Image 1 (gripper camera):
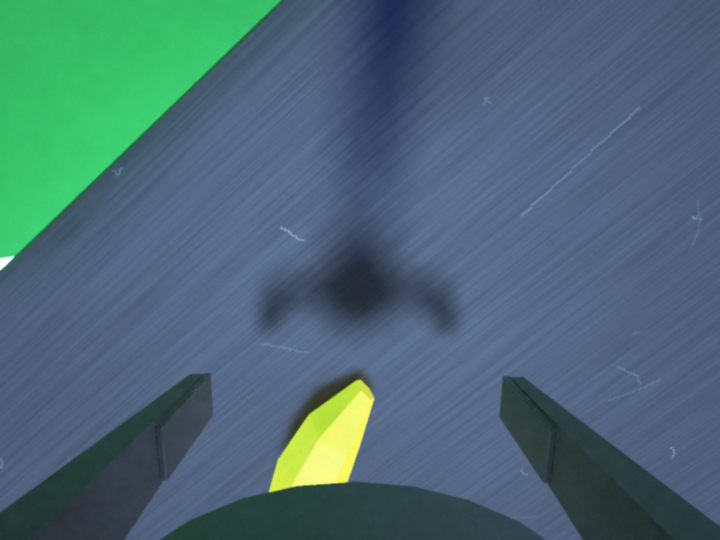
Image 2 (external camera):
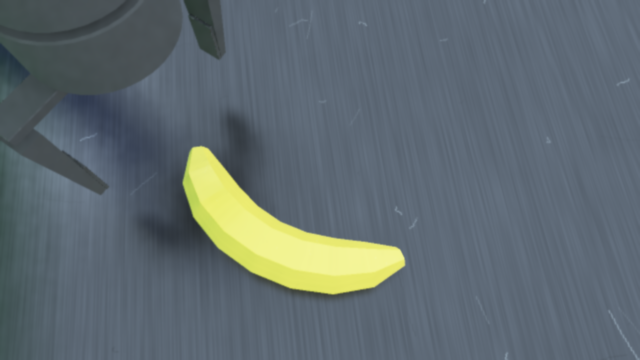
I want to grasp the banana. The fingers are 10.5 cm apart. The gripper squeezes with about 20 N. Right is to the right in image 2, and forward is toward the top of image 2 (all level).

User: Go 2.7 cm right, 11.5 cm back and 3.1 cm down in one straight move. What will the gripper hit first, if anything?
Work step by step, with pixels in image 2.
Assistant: Path of the gripper's tip: (157, 113) to (196, 308)
Height above the table: 4.5 cm to 1.5 cm
After 9.2 cm, a finger hits the banana at (228, 184).
Answer: The banana
